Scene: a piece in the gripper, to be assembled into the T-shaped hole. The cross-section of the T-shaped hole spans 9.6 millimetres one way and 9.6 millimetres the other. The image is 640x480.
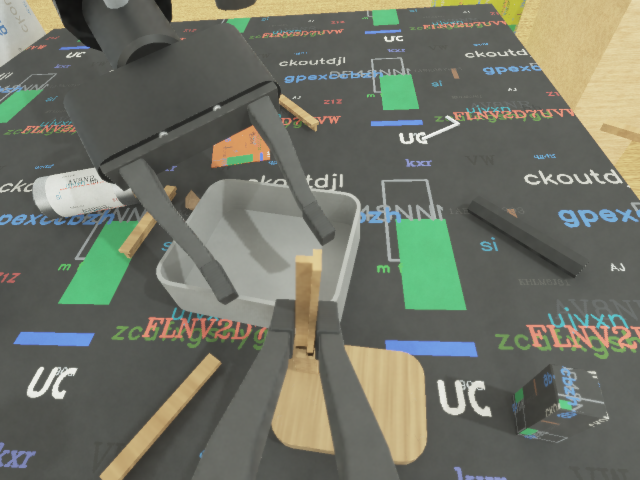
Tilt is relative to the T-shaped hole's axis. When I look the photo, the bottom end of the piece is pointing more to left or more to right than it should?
left
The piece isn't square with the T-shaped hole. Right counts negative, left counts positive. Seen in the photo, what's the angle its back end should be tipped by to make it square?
6°
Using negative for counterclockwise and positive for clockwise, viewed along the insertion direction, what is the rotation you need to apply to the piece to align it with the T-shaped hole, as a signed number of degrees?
+7°
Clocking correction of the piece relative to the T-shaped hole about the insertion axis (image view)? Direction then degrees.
CW 7 deg
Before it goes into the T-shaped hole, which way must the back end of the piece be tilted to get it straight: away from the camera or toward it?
The back end must be tilted 3° away from the camera.
